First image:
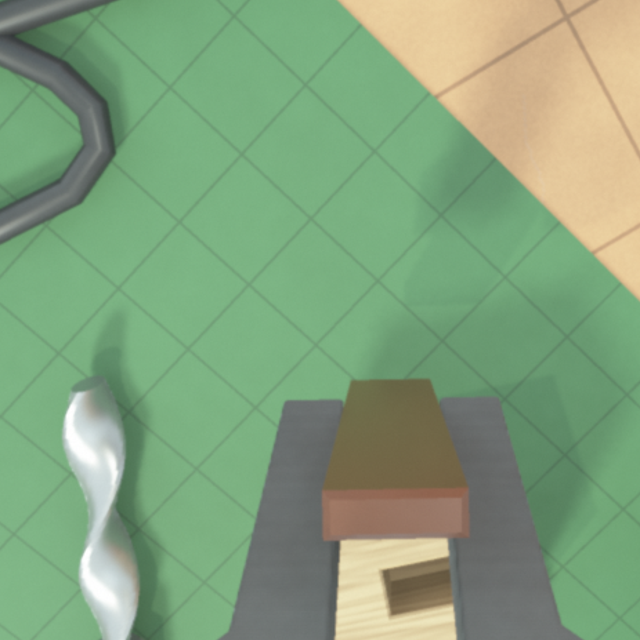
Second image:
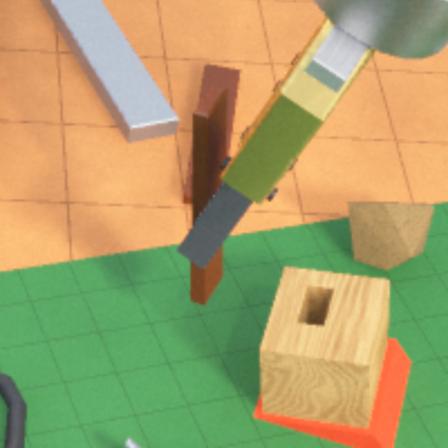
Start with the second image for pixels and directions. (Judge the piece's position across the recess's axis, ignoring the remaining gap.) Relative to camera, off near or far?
Far

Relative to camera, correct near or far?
Near

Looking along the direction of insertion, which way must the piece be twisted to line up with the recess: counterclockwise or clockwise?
counterclockwise

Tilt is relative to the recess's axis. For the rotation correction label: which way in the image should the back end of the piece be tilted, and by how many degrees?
Left, 3°

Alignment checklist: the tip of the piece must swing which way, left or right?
right

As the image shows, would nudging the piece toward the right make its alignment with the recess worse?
No
